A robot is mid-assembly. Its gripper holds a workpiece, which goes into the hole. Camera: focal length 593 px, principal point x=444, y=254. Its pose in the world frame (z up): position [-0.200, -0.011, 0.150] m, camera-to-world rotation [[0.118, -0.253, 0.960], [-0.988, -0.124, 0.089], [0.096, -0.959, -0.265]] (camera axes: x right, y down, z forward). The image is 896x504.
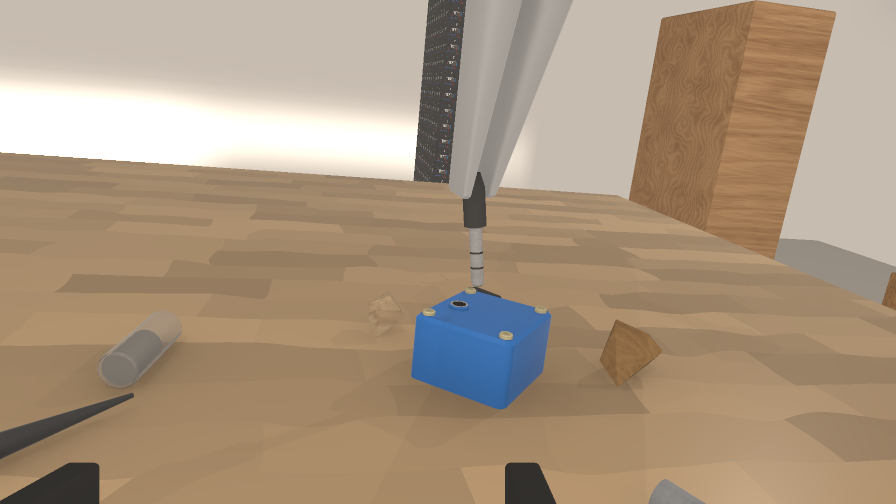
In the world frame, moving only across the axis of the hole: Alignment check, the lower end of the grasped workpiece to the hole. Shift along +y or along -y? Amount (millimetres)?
+y, 8.2 mm

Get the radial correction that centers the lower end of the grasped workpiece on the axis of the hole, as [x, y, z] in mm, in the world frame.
[0.8, 8.2, 0.0]

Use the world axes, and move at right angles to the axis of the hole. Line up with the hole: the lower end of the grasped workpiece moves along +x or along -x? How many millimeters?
+x, 0.8 mm

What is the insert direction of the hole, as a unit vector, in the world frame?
[0.00, 0.00, -1.00]

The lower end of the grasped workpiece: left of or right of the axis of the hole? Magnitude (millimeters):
Right, 8.1 mm

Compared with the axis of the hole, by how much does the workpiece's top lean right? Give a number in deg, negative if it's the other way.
-9

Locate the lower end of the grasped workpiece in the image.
x=477, y=285

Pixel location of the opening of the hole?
x=459, y=303

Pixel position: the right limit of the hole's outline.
x=466, y=304

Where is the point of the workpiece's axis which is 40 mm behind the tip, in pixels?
x=474, y=205

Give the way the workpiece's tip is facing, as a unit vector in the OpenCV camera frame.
[0.06, 0.97, 0.24]

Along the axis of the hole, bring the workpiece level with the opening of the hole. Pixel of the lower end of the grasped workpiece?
x=475, y=306
